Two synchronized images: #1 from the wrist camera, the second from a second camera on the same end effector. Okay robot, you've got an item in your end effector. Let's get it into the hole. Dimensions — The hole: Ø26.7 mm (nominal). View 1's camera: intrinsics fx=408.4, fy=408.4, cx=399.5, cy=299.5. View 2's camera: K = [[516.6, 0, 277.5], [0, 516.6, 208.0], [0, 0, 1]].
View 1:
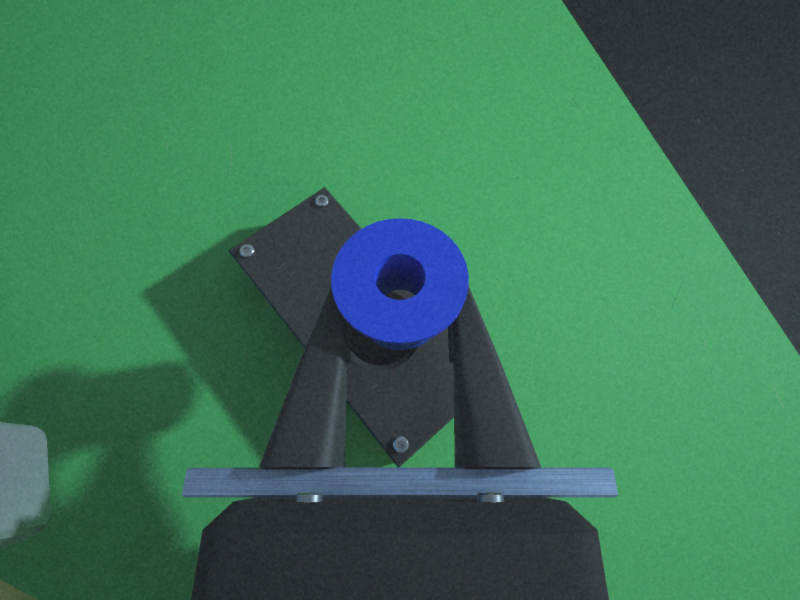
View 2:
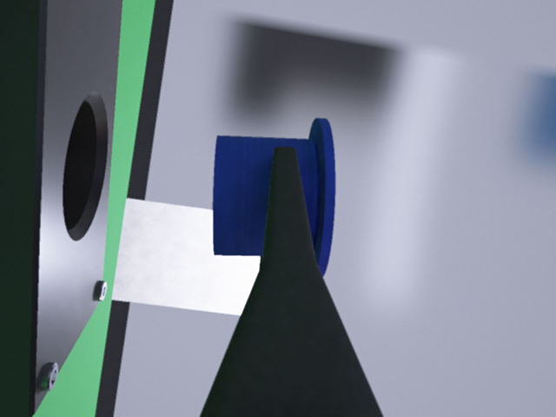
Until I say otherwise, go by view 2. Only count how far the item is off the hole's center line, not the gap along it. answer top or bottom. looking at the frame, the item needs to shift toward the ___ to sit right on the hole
top
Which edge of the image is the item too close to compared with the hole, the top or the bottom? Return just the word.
bottom
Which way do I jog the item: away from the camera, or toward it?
toward
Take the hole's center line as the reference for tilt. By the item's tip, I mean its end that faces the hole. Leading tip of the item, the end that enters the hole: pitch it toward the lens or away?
Toward the lens
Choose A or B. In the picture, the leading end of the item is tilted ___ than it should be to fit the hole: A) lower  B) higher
A
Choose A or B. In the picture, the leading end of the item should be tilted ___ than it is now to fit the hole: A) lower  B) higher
B
